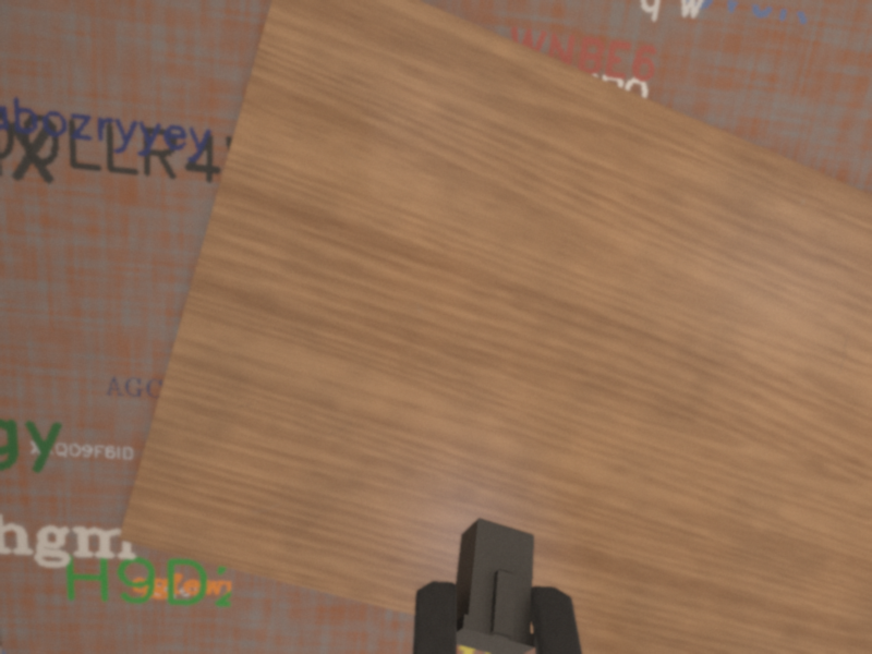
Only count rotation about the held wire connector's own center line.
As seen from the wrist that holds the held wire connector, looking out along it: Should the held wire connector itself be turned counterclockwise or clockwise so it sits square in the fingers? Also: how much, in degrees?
Counterclockwise, 19°
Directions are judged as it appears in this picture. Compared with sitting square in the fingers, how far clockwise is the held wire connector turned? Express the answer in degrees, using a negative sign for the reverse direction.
19
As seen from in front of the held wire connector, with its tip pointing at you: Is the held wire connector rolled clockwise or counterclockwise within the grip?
Counterclockwise
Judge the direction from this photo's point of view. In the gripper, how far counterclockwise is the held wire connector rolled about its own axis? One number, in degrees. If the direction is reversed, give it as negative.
-19
